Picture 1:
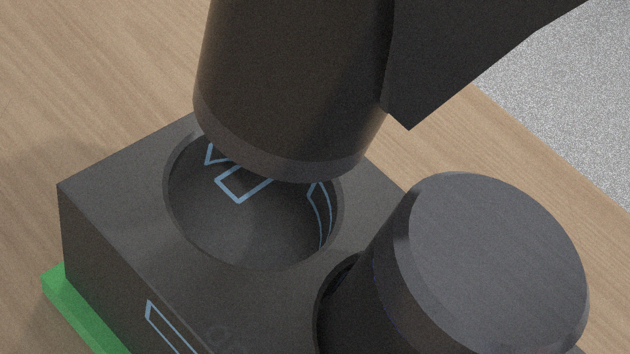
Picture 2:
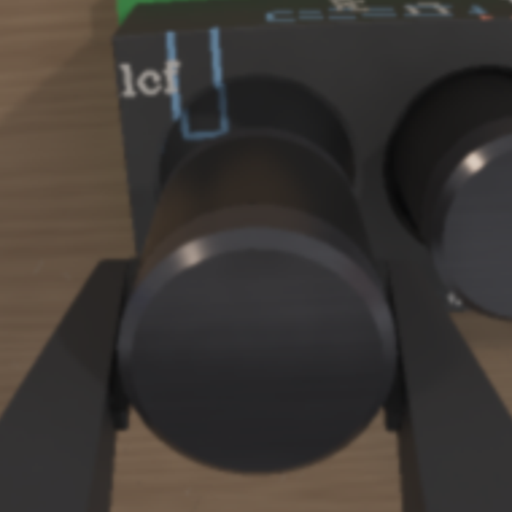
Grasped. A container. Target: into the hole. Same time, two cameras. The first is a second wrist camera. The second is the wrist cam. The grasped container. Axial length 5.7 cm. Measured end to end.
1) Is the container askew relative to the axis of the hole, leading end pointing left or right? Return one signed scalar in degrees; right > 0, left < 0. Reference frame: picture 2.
1
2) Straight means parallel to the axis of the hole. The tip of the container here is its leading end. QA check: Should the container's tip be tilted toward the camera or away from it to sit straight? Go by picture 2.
The tip should be tilted 2° toward the camera.
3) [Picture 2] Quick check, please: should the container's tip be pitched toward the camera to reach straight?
Yes
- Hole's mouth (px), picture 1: (257, 188)
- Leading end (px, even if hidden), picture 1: (282, 117)
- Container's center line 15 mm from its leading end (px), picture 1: (302, 62)
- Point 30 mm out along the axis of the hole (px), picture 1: (287, 105)
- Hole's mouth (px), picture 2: (257, 177)
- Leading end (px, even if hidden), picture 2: (257, 222)
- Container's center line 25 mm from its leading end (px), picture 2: (257, 274)
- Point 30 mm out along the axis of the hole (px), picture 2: (259, 230)
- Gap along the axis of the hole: 26.1 mm
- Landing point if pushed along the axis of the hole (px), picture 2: (256, 177)
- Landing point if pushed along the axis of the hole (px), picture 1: (256, 188)
